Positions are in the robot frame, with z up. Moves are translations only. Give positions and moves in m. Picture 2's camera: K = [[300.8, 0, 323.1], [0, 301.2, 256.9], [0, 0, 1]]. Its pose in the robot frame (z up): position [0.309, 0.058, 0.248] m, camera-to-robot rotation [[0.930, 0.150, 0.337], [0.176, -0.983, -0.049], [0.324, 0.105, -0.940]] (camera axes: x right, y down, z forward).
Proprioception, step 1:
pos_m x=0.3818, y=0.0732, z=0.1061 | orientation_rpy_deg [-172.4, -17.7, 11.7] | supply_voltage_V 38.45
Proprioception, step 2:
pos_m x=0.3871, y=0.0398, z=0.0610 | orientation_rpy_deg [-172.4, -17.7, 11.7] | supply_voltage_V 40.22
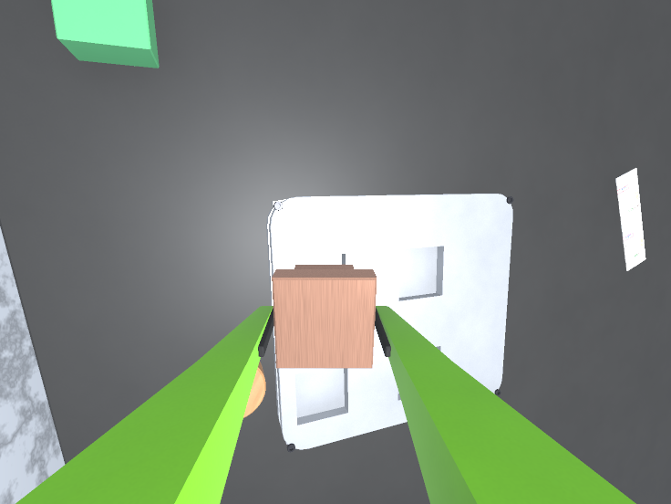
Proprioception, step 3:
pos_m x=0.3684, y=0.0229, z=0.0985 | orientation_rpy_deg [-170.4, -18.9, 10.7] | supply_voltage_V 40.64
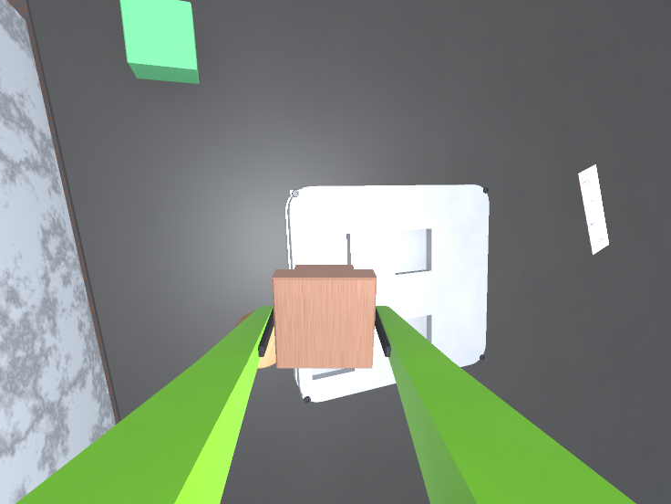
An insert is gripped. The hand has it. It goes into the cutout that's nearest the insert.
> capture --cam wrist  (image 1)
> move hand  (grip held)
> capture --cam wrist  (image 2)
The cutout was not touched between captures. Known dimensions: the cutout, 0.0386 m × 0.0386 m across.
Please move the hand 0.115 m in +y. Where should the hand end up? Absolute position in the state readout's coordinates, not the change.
x=0.3684, y=0.1379, z=0.0985
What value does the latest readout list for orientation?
[-170.4, -18.9, 10.7]
